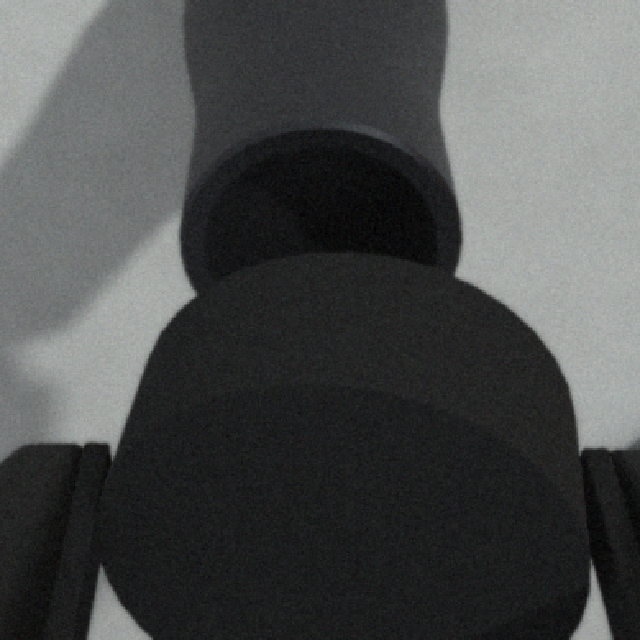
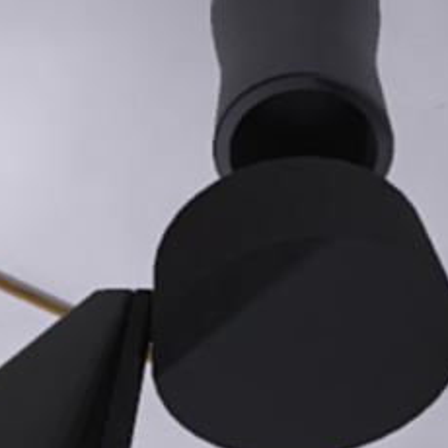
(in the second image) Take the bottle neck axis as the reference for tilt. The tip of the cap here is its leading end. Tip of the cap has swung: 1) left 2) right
1

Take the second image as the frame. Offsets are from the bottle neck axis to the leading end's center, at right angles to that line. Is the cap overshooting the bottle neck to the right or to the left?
left
